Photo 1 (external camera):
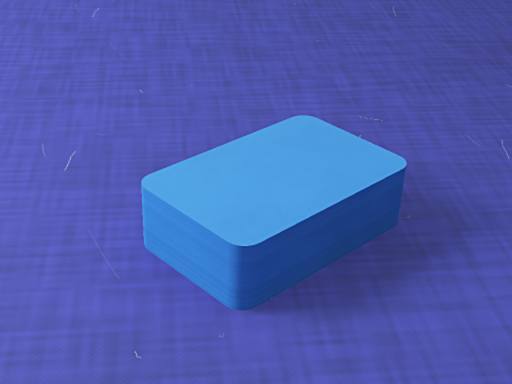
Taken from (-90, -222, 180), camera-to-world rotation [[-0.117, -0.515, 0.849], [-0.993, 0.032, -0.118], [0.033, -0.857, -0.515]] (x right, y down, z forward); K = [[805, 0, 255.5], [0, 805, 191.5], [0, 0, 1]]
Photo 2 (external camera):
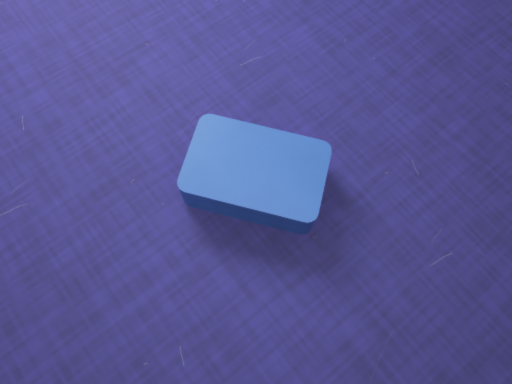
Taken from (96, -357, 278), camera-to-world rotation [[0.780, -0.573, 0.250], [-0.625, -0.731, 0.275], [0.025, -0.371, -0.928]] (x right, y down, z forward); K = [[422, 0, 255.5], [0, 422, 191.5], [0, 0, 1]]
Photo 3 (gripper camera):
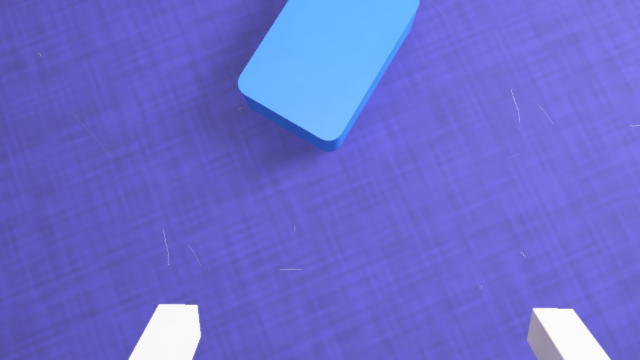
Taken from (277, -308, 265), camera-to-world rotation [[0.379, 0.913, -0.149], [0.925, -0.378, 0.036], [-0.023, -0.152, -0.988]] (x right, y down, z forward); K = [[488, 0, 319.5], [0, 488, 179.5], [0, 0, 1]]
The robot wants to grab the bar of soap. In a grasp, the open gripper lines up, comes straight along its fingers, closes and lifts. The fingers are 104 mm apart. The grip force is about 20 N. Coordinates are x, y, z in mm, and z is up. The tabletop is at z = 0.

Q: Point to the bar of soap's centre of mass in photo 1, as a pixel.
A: (276, 201)
